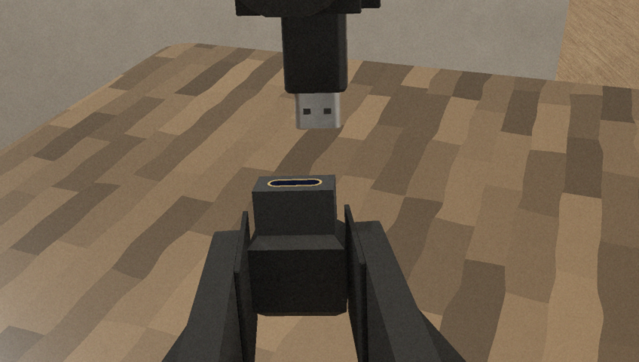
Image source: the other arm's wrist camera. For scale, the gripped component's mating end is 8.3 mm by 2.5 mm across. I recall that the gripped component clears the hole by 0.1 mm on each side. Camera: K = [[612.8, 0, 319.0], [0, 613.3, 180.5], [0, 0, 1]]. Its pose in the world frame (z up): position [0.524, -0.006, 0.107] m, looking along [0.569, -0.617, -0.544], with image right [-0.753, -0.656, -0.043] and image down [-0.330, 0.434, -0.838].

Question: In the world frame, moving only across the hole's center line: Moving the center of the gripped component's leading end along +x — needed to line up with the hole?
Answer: no
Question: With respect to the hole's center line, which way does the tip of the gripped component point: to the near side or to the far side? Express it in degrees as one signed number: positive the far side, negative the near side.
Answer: -2
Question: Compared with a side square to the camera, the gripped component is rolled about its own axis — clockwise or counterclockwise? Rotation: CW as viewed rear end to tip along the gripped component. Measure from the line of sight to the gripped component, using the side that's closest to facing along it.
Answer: clockwise
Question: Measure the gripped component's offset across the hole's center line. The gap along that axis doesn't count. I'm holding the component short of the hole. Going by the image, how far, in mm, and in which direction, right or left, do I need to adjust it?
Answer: 4.7 mm, left
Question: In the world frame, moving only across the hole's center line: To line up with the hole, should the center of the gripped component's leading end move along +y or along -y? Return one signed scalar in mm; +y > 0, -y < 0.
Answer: 9.8
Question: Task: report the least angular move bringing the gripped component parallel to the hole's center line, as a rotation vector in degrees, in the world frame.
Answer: [-2, -1, 0]
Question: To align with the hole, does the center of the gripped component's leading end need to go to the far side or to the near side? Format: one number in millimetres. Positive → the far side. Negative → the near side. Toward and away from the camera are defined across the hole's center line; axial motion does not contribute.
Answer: -9.3
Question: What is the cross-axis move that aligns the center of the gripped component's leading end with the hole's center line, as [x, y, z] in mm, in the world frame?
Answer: [-2.9, 9.8, 2.2]
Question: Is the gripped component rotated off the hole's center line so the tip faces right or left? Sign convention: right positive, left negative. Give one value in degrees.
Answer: -1
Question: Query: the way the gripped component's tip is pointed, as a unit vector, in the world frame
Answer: [-0.17, 0.20, -0.96]
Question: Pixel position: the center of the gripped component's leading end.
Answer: x=318, y=128
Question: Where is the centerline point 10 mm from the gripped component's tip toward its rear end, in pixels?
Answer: x=316, y=72
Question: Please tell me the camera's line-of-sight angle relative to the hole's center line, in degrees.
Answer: 71
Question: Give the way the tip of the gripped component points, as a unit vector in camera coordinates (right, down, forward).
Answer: [0.04, 0.95, 0.30]
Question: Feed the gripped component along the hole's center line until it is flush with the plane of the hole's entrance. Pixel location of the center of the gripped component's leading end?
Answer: x=320, y=164
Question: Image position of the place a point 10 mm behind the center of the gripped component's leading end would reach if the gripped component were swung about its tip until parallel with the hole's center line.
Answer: x=315, y=72
